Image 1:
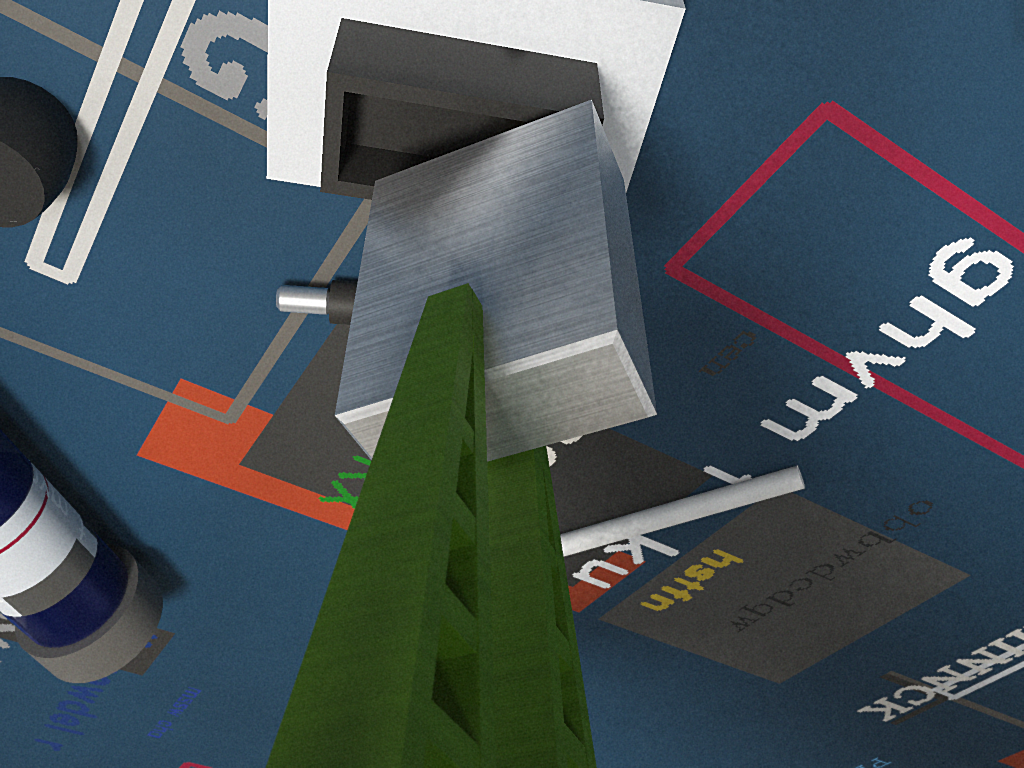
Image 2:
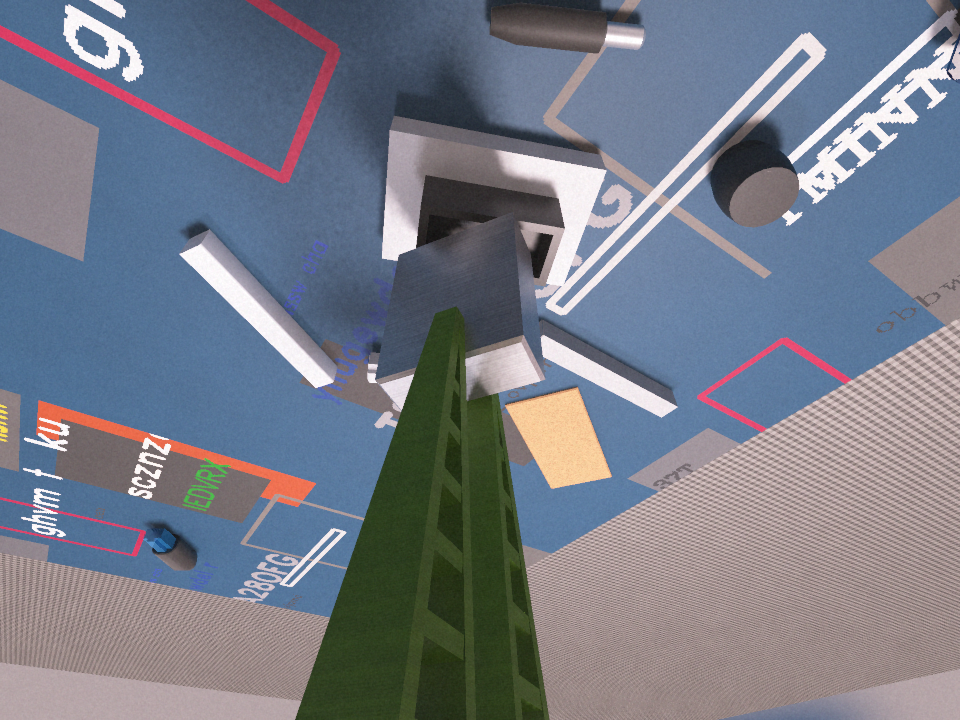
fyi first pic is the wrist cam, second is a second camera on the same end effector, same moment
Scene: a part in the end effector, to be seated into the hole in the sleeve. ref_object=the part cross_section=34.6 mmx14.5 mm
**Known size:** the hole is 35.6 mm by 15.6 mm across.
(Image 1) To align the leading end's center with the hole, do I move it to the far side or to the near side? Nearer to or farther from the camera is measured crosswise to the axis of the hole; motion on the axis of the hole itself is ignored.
near side
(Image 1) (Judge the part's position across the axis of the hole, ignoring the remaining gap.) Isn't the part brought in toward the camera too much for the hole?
No
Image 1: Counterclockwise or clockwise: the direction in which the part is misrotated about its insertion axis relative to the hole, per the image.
counterclockwise
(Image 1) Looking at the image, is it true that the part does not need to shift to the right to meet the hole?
Yes
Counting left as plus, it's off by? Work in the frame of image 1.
-6.5 mm
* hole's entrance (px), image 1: (457, 156)
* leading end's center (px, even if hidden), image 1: (499, 176)
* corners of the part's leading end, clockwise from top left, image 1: (383, 180), (587, 103), (615, 173), (421, 241)
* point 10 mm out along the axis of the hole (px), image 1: (455, 194)
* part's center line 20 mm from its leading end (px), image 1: (498, 259)
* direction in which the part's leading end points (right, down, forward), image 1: [0.00, -0.72, 0.70]
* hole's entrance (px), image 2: (487, 248)
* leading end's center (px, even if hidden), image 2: (464, 252)
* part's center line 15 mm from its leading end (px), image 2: (463, 284)
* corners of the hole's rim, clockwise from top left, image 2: (429, 214), (553, 235), (539, 278), (423, 260)
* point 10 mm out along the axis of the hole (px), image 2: (487, 268)
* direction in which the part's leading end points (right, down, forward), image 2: [0.00, -0.72, 0.70]
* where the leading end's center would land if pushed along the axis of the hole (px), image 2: (465, 244)
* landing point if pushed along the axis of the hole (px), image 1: (499, 162)
